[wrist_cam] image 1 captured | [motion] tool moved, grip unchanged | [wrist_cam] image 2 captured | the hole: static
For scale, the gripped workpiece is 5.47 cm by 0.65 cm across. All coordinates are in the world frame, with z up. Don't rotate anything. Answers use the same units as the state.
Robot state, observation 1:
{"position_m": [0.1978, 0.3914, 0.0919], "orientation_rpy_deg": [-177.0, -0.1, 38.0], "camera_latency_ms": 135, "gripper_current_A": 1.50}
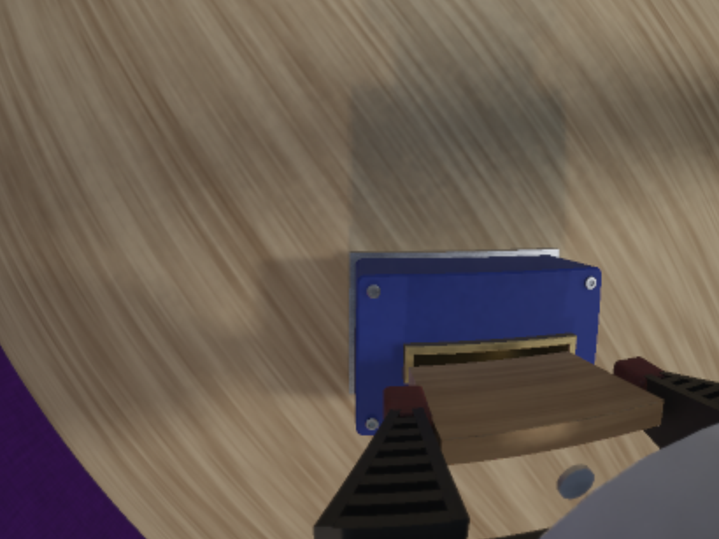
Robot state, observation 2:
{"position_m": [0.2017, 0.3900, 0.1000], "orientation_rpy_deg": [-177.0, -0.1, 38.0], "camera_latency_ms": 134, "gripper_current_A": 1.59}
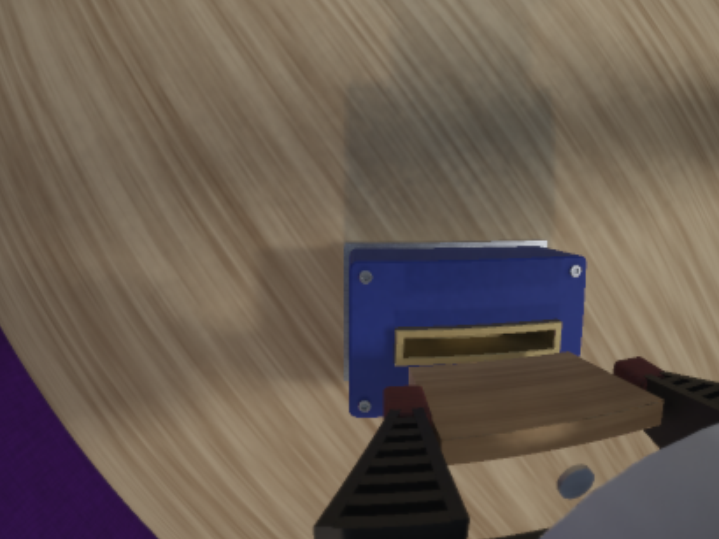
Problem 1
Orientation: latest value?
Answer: [-177.0, -0.1, 38.0]
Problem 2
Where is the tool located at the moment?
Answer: [0.2017, 0.3900, 0.1000]
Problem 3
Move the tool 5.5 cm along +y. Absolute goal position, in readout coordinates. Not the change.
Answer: [0.2017, 0.4450, 0.1000]
